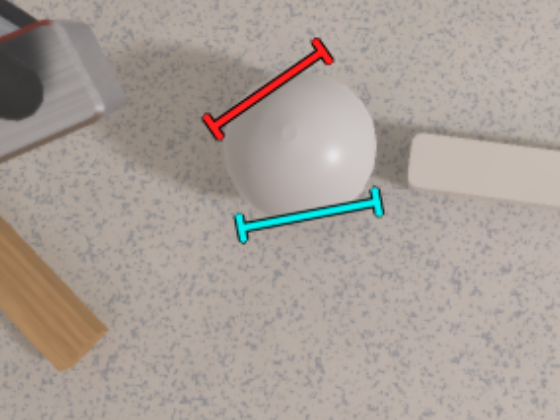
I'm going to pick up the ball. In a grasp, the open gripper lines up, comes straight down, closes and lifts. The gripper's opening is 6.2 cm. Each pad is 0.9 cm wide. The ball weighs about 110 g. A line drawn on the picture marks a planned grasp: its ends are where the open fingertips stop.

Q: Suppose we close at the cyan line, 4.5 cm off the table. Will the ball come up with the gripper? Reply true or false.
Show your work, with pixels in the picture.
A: Open fingertips: (241, 228) and (376, 202)
Way in: clear.
The fingers overlap it by 1.2 cm from their tips.
They meet a corner or a slope.
That's too steep for friction to hold.
Answer: false
